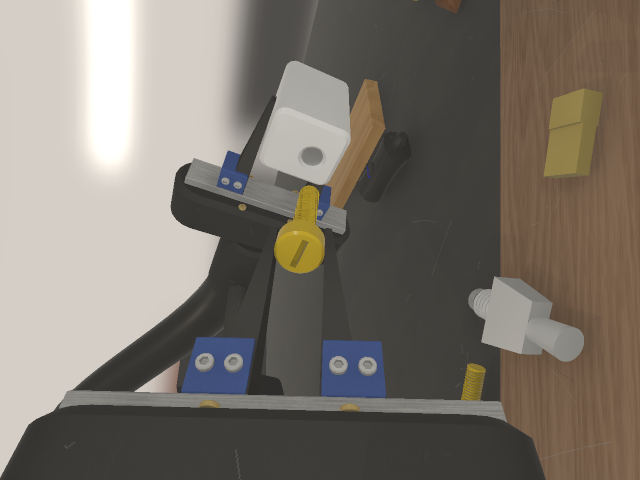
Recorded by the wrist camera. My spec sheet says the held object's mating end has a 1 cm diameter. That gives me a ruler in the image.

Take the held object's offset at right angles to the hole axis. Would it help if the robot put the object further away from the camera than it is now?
No
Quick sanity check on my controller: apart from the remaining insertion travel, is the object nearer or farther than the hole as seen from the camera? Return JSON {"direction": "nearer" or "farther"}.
{"direction": "farther"}
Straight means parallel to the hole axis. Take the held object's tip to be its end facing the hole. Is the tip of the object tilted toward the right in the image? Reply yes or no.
yes
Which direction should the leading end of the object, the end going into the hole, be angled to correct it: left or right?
left
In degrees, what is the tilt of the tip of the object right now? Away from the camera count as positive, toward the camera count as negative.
+14°
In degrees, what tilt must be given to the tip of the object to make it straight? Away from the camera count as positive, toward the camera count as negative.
-14°
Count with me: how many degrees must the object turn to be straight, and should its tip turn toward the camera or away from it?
14 degrees, toward the camera.
